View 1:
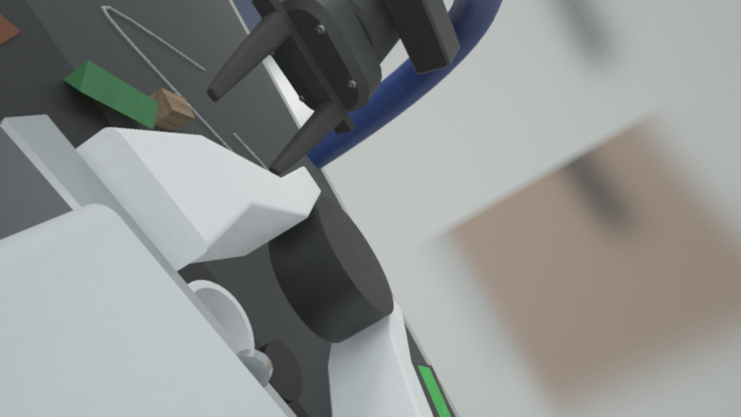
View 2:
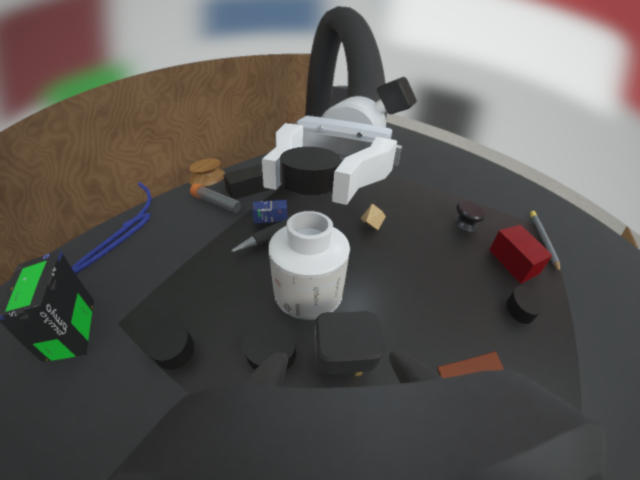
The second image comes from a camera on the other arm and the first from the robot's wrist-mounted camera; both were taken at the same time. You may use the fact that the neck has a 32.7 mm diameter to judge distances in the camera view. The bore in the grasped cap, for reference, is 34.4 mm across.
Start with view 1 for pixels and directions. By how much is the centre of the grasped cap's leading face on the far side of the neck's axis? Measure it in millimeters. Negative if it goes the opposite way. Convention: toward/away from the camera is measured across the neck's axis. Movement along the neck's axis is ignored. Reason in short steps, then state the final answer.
View 1: leading end at (310, 282), neck at (220, 327)
View 2: leading end at (309, 180), neck at (309, 223)
Let g be the gap along the axis, d the offset away from view 1's camera, and s the offset downward in view 1
s ≈ 1.9 mm
In view 1 it looks 26.5 mm out along the axis: 0.82 g + 0.57 d = 26.5
In view 2 it looks 27.8 mm out along the axis: 0.81 g - 0.46 d + 0.37 s = 27.8
Solving: g = 32.9 mm, d = -0.9 mm
=> -0.9
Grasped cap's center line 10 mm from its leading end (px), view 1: (339, 264)
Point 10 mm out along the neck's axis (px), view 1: (246, 311)
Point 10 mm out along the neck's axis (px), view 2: (309, 211)
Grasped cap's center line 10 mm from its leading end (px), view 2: (310, 166)
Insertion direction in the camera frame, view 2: [-0.04, 0.77, 0.64]
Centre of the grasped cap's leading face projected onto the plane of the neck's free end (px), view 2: (308, 221)
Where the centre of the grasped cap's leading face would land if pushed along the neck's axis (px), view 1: (221, 333)
